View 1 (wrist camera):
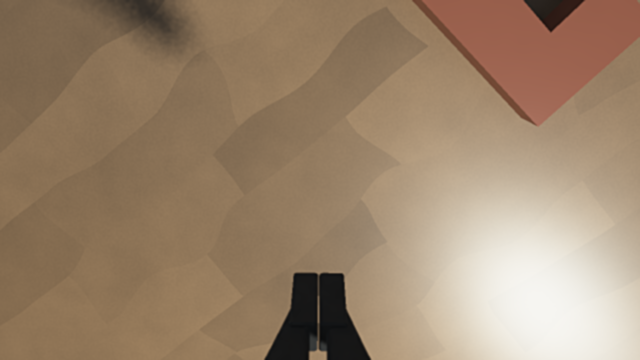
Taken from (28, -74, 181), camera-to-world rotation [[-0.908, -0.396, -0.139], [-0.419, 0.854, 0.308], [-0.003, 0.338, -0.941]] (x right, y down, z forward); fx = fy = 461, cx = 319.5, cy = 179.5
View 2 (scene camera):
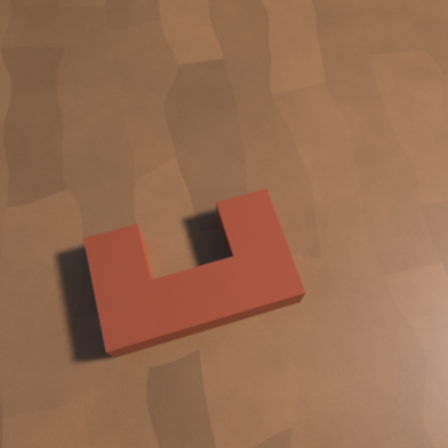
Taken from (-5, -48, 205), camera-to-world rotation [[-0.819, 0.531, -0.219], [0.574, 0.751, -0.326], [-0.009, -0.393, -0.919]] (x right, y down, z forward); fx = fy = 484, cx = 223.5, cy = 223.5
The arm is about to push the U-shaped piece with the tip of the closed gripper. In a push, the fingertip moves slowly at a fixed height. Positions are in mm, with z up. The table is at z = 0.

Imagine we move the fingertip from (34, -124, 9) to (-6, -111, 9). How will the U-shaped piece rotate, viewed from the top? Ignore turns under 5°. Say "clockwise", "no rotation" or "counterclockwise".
no rotation
